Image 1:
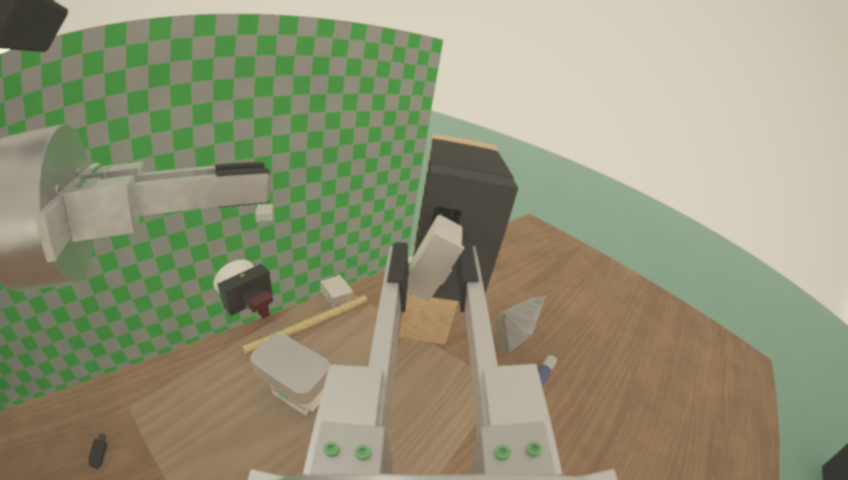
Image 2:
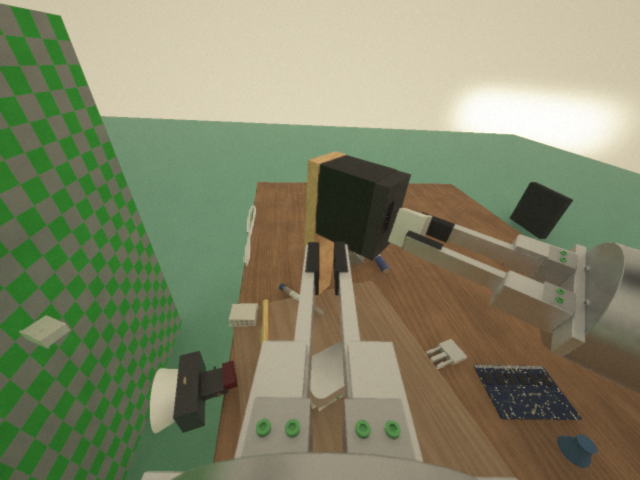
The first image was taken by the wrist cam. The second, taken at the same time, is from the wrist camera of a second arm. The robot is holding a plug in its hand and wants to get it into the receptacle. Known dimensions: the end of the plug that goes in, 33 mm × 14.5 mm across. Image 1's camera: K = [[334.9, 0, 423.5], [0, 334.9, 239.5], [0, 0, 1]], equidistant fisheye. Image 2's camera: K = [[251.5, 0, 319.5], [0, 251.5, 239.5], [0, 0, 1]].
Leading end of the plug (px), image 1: [435, 245]
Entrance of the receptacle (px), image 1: [442, 235]
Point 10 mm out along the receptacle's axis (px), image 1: [442, 244]
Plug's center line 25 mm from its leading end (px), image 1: [431, 269]
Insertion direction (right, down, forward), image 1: [0.05, -0.50, 0.87]
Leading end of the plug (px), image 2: [396, 224]
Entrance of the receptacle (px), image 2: [387, 218]
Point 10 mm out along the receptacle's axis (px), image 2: [397, 222]
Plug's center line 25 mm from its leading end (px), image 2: [422, 234]
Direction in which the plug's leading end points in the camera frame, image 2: [-0.73, -0.39, 0.56]
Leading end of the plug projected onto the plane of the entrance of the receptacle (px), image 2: [385, 220]
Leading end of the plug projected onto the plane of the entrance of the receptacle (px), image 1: [436, 235]

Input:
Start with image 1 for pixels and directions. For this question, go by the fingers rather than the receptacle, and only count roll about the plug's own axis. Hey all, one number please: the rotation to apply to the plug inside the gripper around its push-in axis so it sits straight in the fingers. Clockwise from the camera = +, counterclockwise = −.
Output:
-28.2°

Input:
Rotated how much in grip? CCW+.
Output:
-28.2°

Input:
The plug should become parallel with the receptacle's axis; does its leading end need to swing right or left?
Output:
Left

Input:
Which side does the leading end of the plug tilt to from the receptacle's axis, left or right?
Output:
Right

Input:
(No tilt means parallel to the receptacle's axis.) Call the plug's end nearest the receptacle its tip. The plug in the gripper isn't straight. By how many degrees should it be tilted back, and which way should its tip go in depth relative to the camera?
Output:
4.0°, tip toward the camera

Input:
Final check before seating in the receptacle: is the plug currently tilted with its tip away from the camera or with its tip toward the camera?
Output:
It is tilted with its tip 4.0° away from the camera.

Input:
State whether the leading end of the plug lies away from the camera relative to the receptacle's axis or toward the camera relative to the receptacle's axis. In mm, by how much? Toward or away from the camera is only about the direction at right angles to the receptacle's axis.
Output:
0 mm

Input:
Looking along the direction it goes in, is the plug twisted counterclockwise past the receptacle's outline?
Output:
No.

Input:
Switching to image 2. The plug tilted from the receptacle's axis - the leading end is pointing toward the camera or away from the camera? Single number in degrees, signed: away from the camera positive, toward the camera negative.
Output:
5.7
